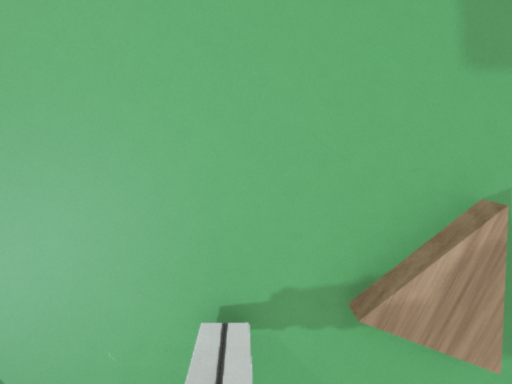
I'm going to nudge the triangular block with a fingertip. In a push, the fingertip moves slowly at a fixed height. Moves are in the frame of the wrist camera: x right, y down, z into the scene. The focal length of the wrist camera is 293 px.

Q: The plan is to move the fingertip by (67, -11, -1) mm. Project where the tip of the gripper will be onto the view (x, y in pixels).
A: (398, 303)

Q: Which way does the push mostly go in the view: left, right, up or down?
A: right

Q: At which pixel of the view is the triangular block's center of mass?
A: (444, 294)

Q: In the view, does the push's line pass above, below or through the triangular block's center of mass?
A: Through it

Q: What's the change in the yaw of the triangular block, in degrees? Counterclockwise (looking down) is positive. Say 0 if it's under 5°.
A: 0
